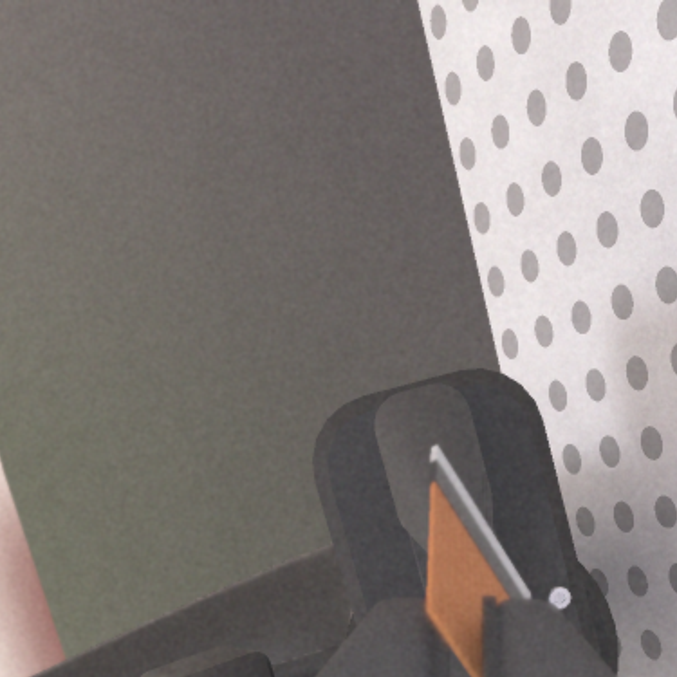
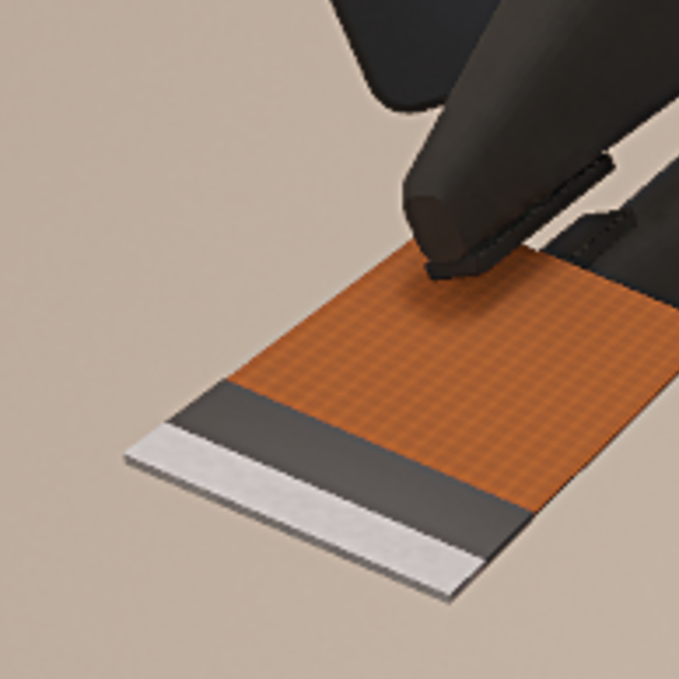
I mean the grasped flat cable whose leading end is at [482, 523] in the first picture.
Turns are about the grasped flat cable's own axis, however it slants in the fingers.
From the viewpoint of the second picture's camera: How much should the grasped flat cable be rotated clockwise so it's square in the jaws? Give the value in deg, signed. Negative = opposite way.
-30.8

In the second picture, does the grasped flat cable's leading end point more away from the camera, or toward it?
Toward

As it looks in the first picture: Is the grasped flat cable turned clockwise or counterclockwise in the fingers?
Counterclockwise

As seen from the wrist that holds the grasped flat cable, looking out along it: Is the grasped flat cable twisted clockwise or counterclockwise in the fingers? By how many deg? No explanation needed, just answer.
Counterclockwise, 30.8 degrees
